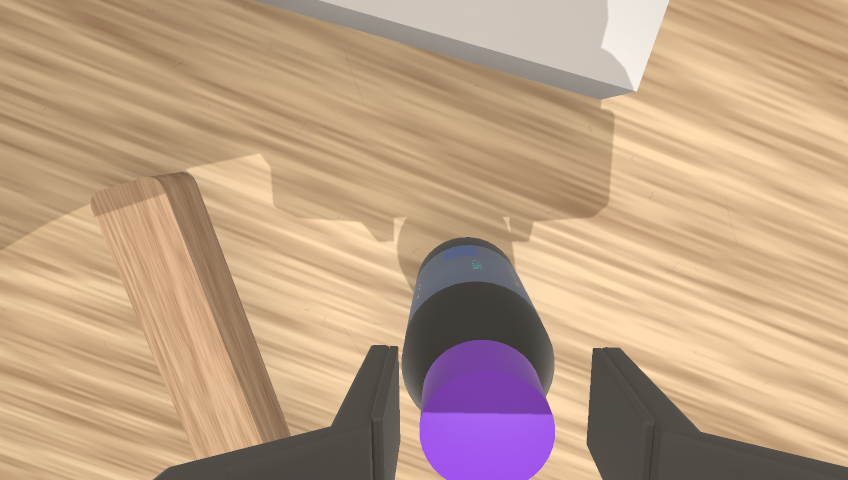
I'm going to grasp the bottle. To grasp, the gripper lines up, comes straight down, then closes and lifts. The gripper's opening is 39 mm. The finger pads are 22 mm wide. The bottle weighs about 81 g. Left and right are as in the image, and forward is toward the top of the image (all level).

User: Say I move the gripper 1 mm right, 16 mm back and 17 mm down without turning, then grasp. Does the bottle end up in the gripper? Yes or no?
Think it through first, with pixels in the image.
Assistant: Open fingertips: (408, 416) and (567, 418)
Their height above the table: 83 mm
Way in: clear.
The fingers overlap it by 19 mm from their tips.
Width at the pads: 29 mm
Once gripped, the pads press on it about 15° from head-on.
Weight: about 81 g
Center of mass: (472, 328), 6 mm horizontally from the middle of where it's gripped
The pads can hold that.
Answer: Yes

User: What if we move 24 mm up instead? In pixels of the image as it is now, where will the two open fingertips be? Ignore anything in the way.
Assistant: (386, 468) and (630, 472)

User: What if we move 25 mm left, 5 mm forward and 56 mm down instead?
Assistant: (337, 288) and (459, 289)

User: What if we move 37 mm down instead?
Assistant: (411, 326) and (551, 327)

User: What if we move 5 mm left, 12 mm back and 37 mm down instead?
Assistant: (393, 365) and (529, 367)

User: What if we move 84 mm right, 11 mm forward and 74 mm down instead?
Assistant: (662, 260) and (779, 260)

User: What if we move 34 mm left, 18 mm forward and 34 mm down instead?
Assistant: (284, 265) and (428, 265)
